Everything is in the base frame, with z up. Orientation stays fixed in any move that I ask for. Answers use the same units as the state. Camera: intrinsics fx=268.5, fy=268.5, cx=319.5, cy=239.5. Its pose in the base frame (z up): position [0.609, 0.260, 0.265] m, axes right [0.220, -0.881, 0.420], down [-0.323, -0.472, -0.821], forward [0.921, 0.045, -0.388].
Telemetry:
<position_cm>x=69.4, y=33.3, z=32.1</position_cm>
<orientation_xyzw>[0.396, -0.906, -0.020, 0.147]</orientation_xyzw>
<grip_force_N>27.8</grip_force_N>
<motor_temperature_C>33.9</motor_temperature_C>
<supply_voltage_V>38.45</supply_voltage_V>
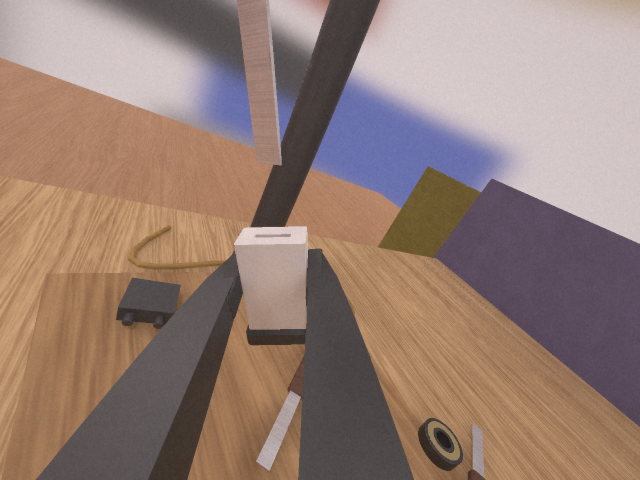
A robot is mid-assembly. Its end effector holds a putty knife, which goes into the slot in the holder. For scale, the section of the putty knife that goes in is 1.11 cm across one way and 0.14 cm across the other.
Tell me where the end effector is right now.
x=69.4, y=33.3, z=32.1
